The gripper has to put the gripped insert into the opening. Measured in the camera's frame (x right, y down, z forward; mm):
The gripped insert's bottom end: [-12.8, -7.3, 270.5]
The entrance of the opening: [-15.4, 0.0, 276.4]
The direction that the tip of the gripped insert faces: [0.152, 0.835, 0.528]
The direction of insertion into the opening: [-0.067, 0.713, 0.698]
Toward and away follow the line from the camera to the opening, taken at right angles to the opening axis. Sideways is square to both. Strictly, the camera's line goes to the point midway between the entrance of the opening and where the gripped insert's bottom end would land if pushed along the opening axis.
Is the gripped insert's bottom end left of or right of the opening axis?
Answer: Right
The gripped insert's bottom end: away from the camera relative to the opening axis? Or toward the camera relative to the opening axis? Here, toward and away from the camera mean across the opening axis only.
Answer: Away
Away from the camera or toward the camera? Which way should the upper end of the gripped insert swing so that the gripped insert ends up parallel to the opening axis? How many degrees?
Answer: 12° toward
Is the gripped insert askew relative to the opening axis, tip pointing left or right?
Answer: Right
